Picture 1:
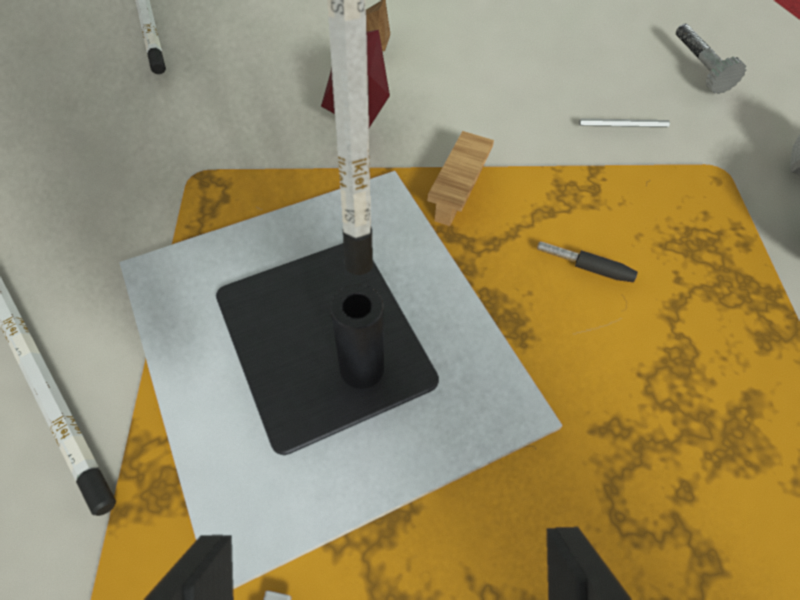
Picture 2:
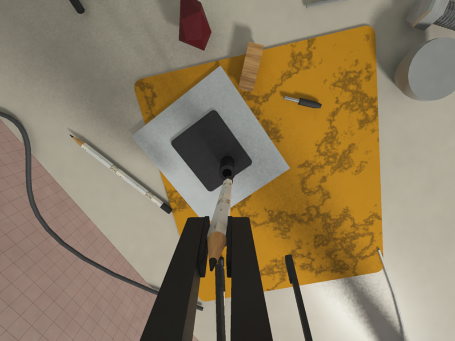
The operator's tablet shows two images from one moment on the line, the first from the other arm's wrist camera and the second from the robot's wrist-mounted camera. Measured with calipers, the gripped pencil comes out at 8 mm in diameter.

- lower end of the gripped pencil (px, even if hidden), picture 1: [359, 267]
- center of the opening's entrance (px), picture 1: [356, 305]
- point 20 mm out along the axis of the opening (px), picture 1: [353, 267]
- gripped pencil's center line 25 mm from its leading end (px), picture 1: [355, 196]
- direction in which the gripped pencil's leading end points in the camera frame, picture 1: [-0.02, 0.67, 0.74]
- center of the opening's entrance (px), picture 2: [227, 173]
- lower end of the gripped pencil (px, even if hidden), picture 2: [228, 180]
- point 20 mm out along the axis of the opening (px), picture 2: [226, 179]
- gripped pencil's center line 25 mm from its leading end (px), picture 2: [227, 185]
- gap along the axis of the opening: 20.6 mm
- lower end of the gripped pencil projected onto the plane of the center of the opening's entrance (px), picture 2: [228, 173]
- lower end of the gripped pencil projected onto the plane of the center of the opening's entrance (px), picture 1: [361, 306]
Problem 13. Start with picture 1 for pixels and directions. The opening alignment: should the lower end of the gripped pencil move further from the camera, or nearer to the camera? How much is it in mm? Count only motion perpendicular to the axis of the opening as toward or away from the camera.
further, 0.6 mm
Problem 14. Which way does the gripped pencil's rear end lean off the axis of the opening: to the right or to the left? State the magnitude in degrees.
right, 1°
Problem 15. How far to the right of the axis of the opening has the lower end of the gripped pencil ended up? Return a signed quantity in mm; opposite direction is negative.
1.5
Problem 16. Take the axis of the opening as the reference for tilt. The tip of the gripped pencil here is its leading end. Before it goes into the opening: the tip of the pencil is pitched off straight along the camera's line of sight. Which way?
Toward the lens
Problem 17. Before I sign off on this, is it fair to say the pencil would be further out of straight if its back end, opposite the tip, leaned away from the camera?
Yes
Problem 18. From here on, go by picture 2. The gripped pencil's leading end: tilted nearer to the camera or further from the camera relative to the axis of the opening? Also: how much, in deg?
further, 9°
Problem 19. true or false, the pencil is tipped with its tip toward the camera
false
